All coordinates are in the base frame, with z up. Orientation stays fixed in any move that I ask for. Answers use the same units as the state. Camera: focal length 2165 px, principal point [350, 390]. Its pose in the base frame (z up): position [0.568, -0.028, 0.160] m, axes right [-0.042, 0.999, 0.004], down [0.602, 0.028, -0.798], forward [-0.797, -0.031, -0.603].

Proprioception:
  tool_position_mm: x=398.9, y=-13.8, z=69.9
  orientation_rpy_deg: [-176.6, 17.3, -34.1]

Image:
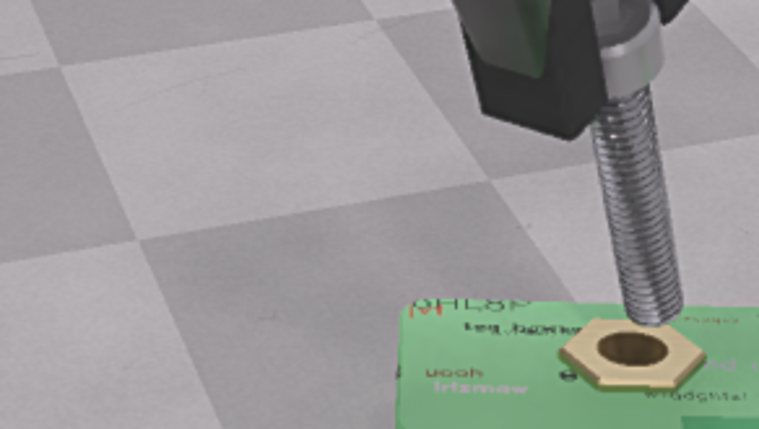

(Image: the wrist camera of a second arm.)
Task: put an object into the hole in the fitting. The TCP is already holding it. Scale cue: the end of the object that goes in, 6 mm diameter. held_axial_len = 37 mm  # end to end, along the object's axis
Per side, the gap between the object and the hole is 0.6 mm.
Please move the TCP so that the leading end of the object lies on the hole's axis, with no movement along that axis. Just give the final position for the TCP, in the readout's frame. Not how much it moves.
x=397.7, y=-15.5, z=69.8
